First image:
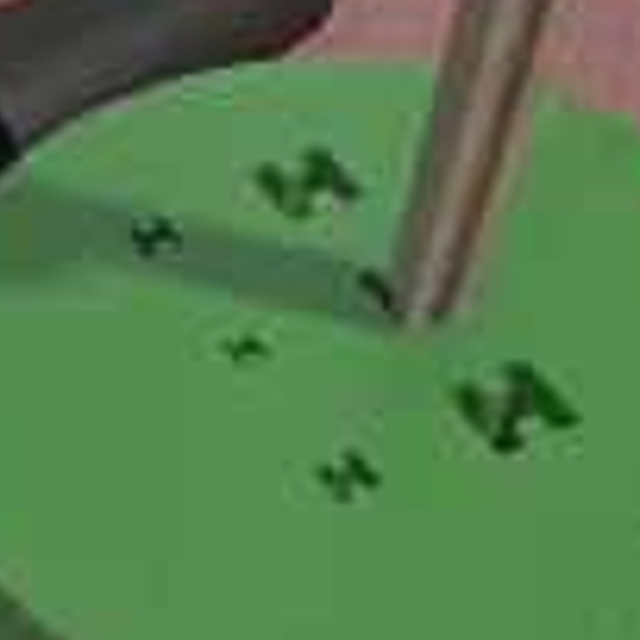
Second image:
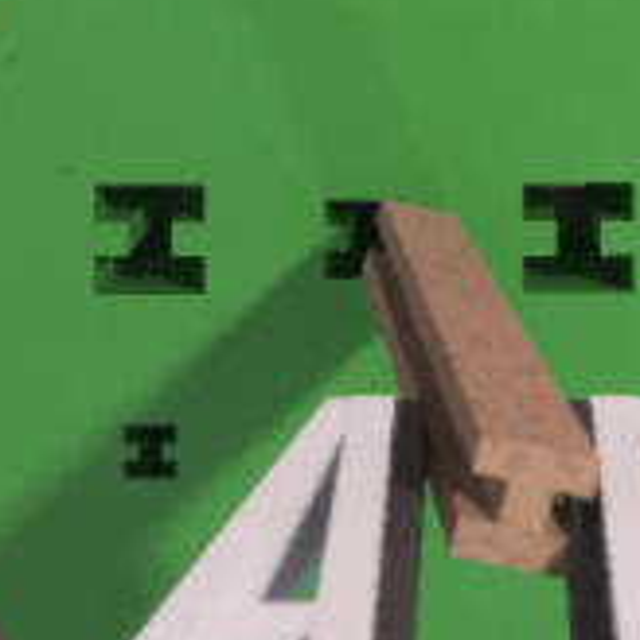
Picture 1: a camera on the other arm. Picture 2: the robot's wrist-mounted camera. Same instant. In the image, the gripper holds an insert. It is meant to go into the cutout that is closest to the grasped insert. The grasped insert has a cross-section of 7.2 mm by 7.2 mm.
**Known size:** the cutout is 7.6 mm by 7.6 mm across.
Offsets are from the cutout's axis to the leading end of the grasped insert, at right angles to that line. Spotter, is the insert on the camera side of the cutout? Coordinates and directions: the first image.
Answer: Yes

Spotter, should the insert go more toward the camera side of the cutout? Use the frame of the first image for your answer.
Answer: No

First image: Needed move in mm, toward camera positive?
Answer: -3.2 mm

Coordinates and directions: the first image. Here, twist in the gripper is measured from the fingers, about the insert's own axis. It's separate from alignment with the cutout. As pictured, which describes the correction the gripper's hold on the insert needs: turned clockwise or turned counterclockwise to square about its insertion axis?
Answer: It needs to be turned counterclockwise.

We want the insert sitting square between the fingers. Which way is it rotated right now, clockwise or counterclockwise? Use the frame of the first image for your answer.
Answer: Right now it's rotated clockwise, by 15°.

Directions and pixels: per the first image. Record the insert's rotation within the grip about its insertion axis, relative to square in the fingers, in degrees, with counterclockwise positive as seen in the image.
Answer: -15°

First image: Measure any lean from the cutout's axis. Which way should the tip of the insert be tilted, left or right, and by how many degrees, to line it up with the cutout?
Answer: Right, 3 degrees

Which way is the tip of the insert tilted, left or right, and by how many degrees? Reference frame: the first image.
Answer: Left, 3 degrees

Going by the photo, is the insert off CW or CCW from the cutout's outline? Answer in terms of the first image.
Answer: It's off 15° CW.

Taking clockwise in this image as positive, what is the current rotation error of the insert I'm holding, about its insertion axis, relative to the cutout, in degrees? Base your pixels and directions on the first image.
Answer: +15°

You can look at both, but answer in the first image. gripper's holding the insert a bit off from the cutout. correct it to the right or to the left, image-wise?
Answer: to the left

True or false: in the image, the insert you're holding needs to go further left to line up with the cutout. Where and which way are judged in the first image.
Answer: True

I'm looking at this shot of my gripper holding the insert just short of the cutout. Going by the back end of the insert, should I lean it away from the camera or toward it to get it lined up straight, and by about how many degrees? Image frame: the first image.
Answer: Away from the camera, 6°

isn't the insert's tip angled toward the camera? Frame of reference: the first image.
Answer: no

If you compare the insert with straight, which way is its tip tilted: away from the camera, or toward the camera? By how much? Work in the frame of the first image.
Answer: Away from the camera, 6 degrees
